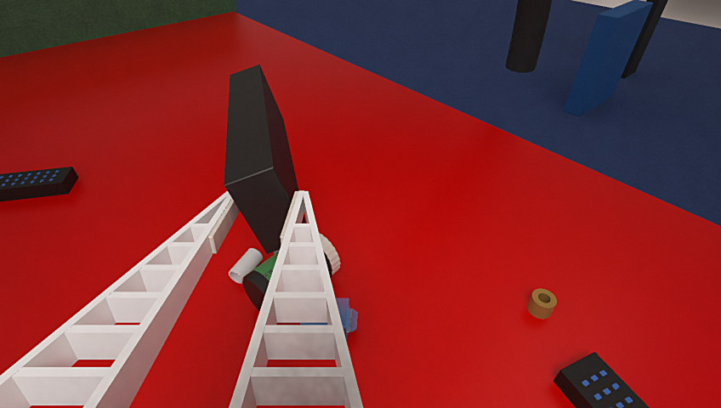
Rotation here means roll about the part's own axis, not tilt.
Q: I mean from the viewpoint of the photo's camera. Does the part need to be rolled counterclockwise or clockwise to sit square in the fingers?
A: clockwise
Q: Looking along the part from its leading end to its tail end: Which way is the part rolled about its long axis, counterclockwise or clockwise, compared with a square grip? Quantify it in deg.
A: clockwise, 15.1 degrees
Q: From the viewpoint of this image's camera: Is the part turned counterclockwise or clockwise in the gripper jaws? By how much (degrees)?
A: counterclockwise, 15.1 degrees
